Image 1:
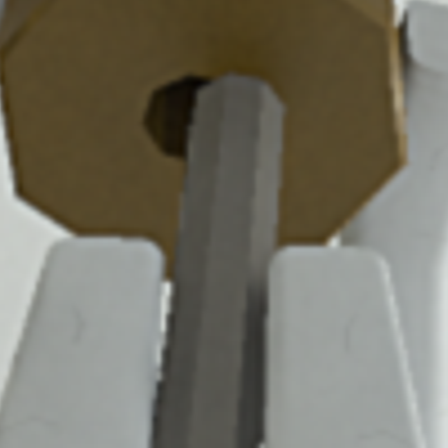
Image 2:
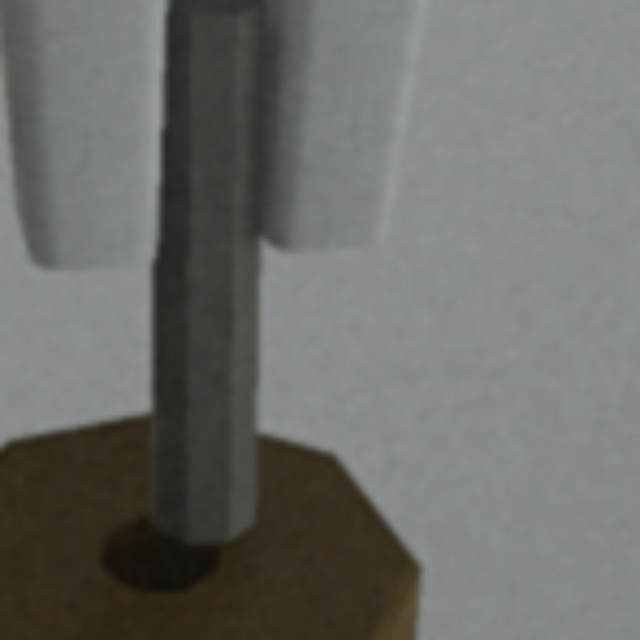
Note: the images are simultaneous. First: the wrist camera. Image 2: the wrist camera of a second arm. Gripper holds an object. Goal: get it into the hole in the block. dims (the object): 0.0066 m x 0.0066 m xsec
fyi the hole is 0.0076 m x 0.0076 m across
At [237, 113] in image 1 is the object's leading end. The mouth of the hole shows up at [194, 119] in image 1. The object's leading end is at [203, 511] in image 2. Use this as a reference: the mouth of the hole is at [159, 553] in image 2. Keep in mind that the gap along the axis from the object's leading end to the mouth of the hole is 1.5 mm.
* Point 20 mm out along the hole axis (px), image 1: [180, 309]
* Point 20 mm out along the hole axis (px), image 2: [171, 278]
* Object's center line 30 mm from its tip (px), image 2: [207, 92]
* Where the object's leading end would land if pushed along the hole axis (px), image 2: [202, 530]
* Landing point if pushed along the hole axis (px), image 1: [238, 101]

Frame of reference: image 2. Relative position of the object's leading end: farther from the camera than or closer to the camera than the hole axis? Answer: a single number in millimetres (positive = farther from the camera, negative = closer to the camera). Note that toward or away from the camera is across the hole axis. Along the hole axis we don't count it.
2.5

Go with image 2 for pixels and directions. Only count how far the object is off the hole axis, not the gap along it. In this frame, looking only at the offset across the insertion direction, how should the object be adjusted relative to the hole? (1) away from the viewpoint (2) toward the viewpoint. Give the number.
2

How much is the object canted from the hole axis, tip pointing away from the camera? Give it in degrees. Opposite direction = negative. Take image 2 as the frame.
0

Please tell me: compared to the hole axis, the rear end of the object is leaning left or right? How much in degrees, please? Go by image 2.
Left, 2°

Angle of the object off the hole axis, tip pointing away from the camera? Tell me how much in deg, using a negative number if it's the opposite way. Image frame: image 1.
1

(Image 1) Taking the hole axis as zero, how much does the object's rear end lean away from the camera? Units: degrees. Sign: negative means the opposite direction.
-1
